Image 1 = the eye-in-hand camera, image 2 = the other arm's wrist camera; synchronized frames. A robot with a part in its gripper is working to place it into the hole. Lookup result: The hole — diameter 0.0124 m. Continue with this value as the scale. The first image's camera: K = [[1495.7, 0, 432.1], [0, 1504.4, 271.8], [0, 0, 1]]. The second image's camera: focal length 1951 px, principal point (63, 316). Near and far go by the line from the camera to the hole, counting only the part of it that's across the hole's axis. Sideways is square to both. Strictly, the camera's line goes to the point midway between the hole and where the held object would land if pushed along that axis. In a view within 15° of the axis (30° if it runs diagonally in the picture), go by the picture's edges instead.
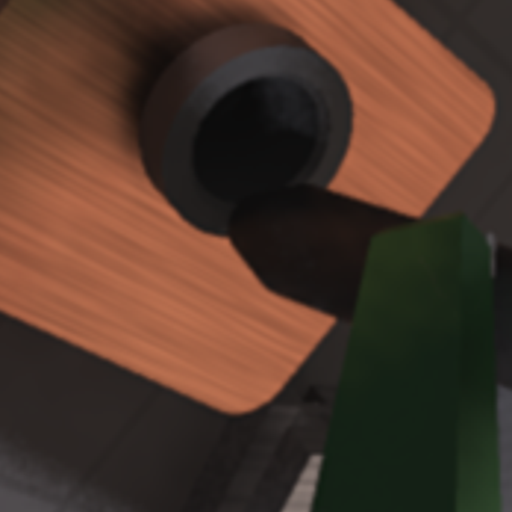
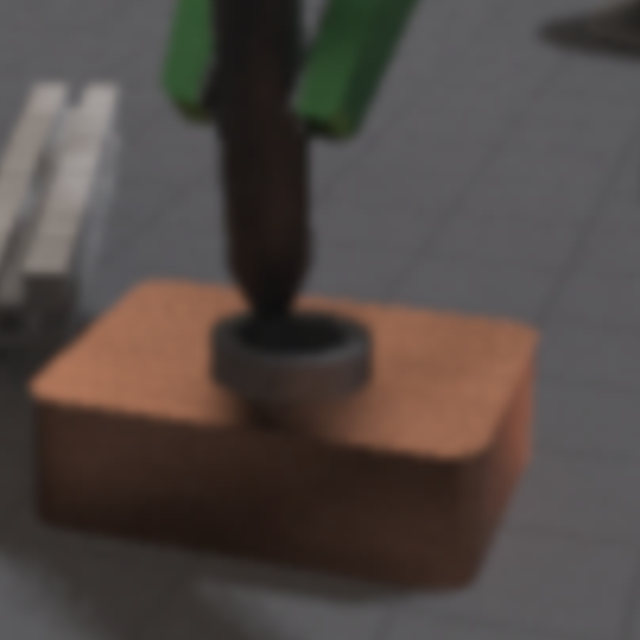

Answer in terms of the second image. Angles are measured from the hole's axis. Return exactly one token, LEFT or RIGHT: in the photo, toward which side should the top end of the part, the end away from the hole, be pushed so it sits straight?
RIGHT

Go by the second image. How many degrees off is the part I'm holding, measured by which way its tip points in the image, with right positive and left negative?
3.3°

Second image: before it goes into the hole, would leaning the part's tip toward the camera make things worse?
no

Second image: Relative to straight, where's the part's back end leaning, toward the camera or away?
It's leaning toward the camera.

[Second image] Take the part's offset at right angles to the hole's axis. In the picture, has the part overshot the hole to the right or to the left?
It has overshot to the left.

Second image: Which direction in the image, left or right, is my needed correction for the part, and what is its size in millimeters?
Right, 2.4 mm

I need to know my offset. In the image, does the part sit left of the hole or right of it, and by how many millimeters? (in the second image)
Left of it, 2.4 mm

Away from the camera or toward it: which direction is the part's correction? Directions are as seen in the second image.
Toward the camera.

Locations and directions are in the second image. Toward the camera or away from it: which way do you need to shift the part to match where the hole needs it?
Toward

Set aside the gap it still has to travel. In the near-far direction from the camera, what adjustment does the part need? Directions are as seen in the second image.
Move it nearer the camera.
